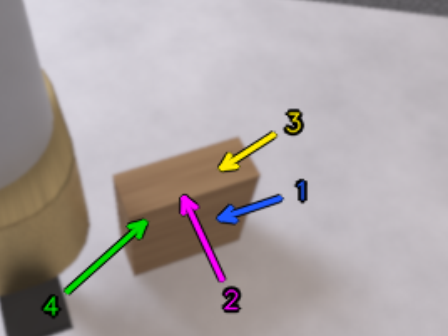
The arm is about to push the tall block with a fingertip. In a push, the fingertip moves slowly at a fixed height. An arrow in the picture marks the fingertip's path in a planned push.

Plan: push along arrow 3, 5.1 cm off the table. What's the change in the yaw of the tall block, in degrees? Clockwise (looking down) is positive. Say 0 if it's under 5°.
0
